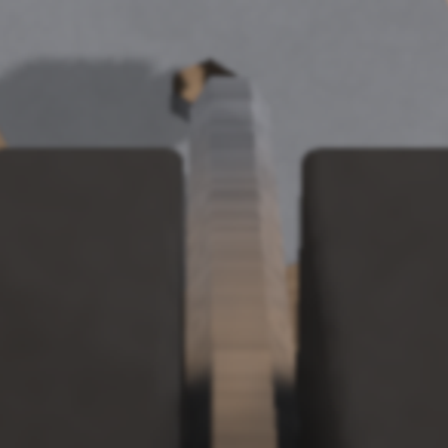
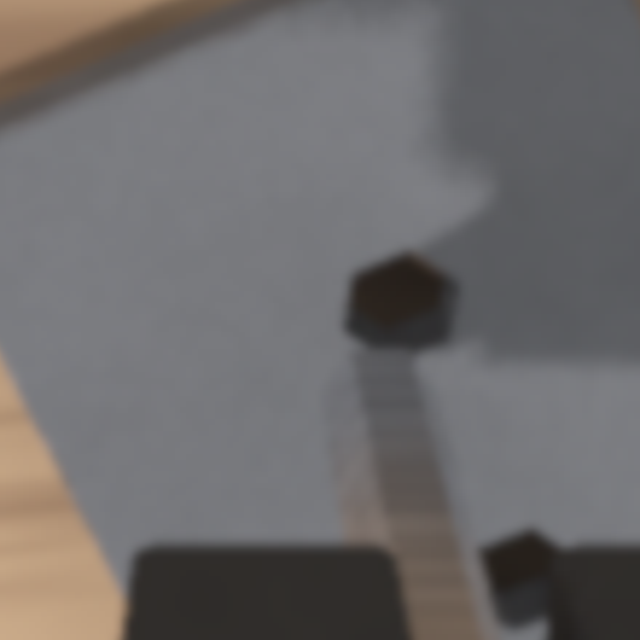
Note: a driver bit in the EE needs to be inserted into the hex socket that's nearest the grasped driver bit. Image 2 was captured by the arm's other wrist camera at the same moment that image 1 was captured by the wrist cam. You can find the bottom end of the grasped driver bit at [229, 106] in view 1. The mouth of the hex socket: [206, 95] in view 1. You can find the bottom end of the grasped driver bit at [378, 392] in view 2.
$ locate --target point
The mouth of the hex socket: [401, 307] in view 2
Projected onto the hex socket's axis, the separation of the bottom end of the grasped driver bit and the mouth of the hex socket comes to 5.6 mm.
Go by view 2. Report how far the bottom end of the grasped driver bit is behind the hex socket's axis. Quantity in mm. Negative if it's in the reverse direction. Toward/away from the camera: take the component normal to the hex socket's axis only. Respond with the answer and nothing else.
1.3
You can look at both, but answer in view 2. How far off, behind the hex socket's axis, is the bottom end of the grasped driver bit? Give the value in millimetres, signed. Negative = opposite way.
1.3
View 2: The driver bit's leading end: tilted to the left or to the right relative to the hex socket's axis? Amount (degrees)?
0.0°
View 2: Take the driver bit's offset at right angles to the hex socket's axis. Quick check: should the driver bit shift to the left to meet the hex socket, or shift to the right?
It should shift to the right.
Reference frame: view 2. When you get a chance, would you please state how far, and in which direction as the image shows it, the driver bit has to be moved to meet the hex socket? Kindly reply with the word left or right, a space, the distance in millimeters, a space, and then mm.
right 1.9 mm
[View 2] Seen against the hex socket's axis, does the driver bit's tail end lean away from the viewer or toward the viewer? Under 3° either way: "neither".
neither
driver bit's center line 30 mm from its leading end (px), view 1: [239, 361]
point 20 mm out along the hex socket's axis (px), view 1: [207, 234]
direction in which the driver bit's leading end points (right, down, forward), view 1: [0.00, -0.40, 0.92]
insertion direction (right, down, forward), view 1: [0.00, -0.40, 0.92]
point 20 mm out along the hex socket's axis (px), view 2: [450, 503]
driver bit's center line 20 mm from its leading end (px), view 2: [424, 610]
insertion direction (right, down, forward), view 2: [0.00, -0.44, 0.90]
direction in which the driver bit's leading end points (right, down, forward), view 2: [0.00, -0.44, 0.90]
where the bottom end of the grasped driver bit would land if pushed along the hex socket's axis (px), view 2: [367, 341]
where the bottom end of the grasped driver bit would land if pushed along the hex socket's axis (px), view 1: [228, 73]
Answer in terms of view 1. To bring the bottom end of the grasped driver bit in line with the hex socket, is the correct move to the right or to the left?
left
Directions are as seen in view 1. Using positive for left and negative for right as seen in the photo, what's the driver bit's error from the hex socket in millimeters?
-1.6 mm
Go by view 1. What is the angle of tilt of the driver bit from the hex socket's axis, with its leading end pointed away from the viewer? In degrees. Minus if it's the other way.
0.0
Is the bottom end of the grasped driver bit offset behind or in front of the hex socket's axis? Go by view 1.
in front
